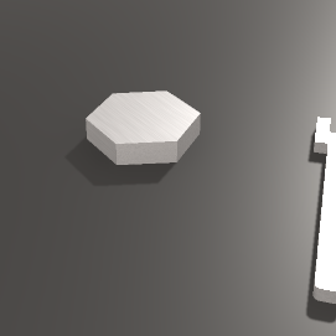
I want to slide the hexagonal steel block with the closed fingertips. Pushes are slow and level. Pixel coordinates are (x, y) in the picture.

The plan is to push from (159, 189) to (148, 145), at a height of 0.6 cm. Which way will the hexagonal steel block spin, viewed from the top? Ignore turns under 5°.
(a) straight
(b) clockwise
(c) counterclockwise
a
